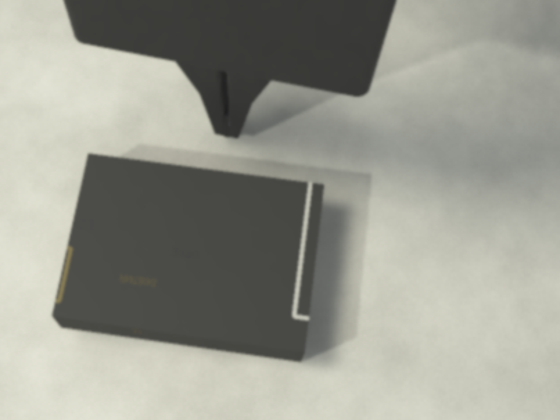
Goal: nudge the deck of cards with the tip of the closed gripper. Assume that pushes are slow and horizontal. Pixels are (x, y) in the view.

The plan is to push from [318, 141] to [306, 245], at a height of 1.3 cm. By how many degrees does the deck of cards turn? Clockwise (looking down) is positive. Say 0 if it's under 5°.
23
